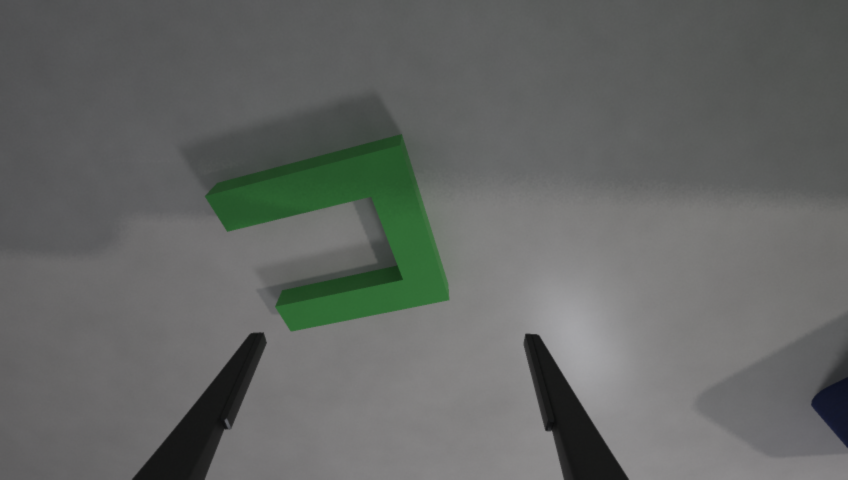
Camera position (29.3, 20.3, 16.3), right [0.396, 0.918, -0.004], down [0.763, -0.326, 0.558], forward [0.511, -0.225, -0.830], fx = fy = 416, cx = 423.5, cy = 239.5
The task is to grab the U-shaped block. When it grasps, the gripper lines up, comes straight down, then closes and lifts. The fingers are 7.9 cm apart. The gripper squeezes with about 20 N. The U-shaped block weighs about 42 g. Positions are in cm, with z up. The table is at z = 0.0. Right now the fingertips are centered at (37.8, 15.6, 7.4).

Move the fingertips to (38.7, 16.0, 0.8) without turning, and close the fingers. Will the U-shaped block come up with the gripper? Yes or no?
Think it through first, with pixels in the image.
Open fingertips: (333, 236) and (510, 237)
Their height above the table: 0.8 cm
Way in: clear.
The fingers overlap it by 0.4 cm from their tips.
Width at the pads: 1.9 cm
Once gripped, the pads press on it about 15° from head-on.
Weight: about 42 g
Center of mass: (354, 241), 2.5 cm horizontally from the middle of where it's gripped
The pads can hold that.
Answer: Yes

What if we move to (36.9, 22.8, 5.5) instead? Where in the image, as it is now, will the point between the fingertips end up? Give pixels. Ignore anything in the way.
(605, 203)

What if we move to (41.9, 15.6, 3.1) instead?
(441, 325)

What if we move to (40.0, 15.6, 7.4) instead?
(423, 379)

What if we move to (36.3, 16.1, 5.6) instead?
(392, 262)

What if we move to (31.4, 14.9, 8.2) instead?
(233, 184)

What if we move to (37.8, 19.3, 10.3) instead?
(531, 389)

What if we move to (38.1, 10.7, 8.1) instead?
(261, 403)
